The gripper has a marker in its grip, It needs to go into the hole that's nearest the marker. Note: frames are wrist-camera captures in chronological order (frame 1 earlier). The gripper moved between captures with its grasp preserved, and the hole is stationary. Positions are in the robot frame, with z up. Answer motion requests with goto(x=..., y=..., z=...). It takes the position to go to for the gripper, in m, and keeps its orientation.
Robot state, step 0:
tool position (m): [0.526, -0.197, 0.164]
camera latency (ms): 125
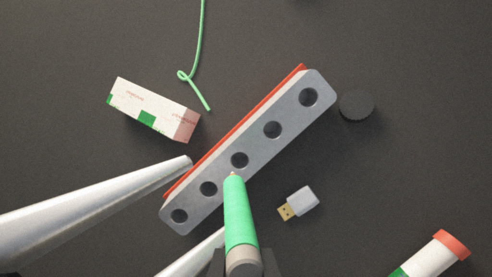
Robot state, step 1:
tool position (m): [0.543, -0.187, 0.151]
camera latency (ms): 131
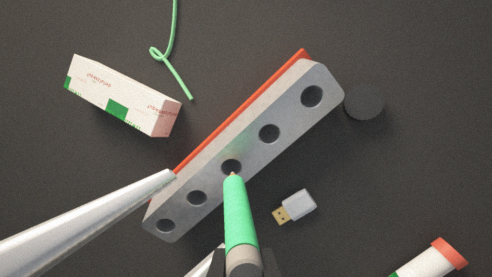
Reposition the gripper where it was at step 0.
goto(x=0.526, y=-0.197, z=0.164)
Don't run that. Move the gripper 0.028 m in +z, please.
goto(x=0.543, y=-0.187, z=0.179)
